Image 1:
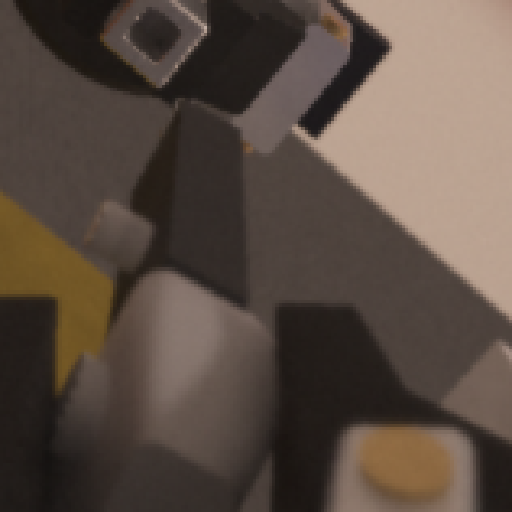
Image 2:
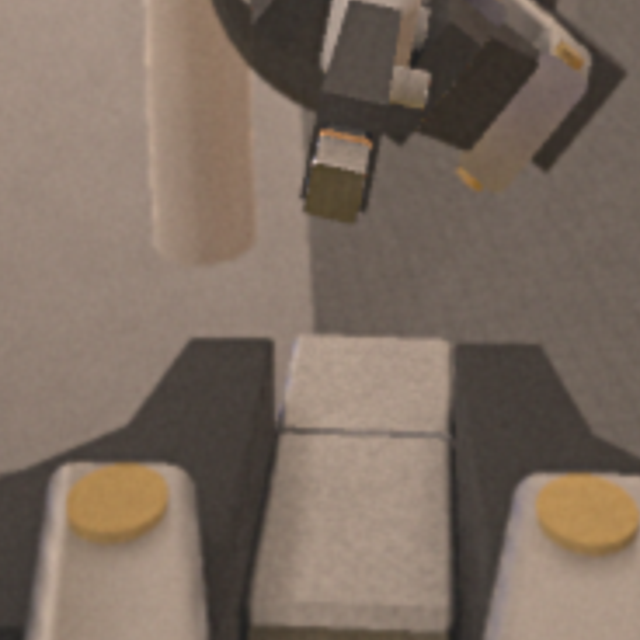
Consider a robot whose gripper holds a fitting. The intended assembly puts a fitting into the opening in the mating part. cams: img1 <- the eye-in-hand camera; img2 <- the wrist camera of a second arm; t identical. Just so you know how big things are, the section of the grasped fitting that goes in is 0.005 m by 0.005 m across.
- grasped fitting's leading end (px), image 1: [189, 126]
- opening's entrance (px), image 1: [153, 34]
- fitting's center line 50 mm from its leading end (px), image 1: [166, 420]
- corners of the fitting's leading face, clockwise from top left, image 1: [179, 94], [220, 117], [198, 158], [157, 135]
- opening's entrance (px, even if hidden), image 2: [372, 413]
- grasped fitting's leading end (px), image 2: [334, 193]
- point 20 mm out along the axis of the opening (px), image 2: [383, 266]
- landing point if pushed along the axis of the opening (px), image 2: [301, 372]
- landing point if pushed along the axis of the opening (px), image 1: [193, 42]
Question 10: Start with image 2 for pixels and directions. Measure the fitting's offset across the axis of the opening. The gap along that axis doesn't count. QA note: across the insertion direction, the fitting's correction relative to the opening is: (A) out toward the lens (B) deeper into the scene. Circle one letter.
B
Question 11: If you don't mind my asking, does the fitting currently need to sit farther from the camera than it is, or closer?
farther
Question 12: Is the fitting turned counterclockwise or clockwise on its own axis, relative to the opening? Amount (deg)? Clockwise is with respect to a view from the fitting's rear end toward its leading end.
counterclockwise, 11 degrees
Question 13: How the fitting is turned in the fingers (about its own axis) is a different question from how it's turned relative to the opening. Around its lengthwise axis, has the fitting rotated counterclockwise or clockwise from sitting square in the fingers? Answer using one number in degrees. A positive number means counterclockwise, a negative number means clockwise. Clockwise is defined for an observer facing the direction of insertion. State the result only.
-27
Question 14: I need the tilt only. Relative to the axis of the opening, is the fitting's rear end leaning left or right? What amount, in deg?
right, 1 degree
